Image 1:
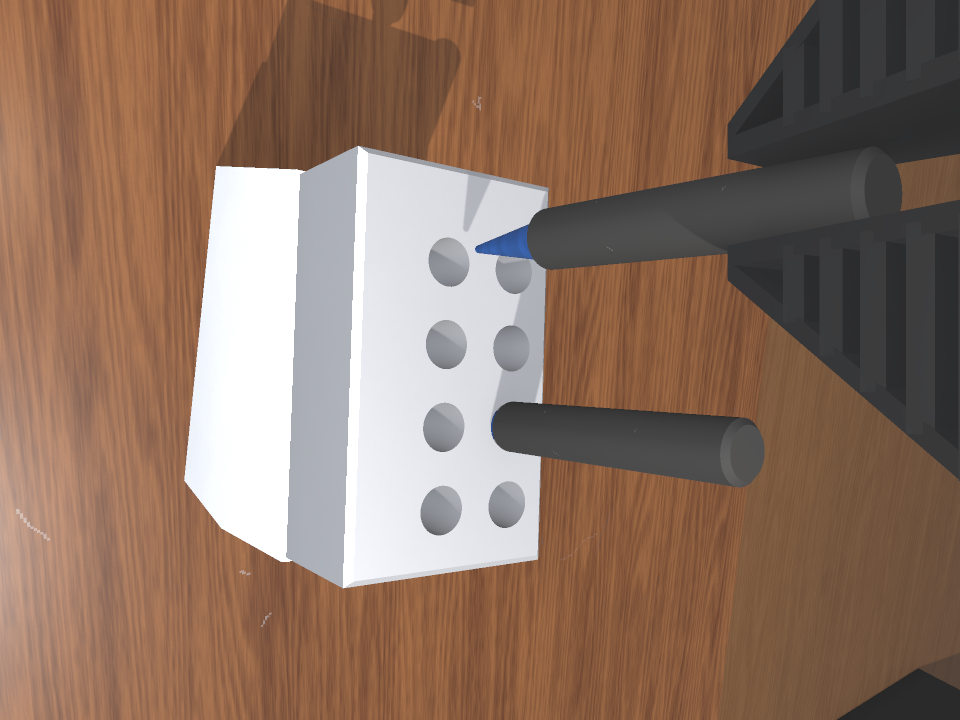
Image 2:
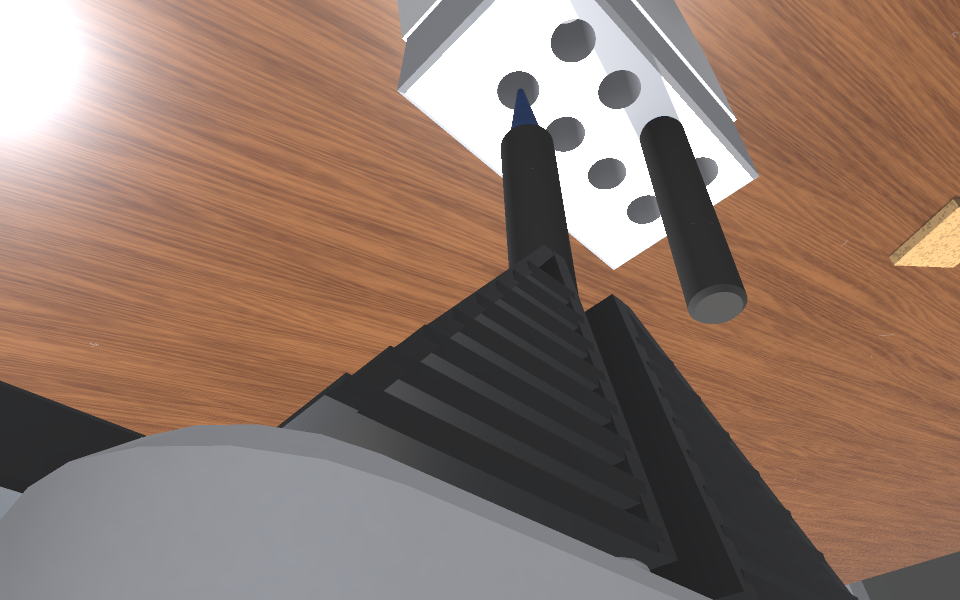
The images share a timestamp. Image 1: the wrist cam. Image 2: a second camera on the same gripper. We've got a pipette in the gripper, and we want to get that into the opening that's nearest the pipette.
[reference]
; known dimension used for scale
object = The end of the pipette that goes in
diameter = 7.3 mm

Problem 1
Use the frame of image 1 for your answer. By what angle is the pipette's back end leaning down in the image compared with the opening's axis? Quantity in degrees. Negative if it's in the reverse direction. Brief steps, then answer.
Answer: Tip at [478, 249]
50 mm back along its center line: [686, 220]
If it were straight, that would be at [685, 207]
The difference has a component of 12.1 px down in the image
At about 7.18 px/mm, that's 12.1 / 7.18 = 1.7 mm
Its back end leans asin(1.7 / 50) = 2° that way, so its tip points up in the image
Answer: 2
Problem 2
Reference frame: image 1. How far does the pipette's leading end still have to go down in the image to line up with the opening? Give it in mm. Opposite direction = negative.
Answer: 1.4
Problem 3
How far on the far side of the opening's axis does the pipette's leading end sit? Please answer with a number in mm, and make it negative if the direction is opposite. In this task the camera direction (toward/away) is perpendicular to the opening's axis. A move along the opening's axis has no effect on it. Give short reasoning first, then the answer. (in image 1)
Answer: Image 1: tip at [478, 249], opening at [449, 262]
Image 2: tip at [520, 91], opening at [518, 91]
Let g be the gap along the axis, d the offset away from image 1's camera, and s the offset downward in image 1
s ≈ -1.4 mm
In image 1 it looks 5.9 mm out along the axis: 0.56 g + 0.83 d + 0.01 s = 5.9
In image 2 it looks 0.1 mm out along the axis: 0.48 g - 0.73 d + 0.49 s = 0.1
Solving: g = 6.2 mm, d = 3.0 mm
Answer: 3.0
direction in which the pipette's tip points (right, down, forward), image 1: [-0.59, -0.03, 0.81]
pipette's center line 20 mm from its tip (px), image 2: [526, 144]
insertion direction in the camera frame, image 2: [0.01, -0.72, 0.69]
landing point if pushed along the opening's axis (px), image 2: [519, 77]
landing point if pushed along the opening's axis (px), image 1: [460, 252]
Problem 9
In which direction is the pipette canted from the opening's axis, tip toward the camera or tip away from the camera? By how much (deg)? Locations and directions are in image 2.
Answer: 1° toward
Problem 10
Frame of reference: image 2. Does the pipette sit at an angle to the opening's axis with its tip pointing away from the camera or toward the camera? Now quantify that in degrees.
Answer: 1° toward
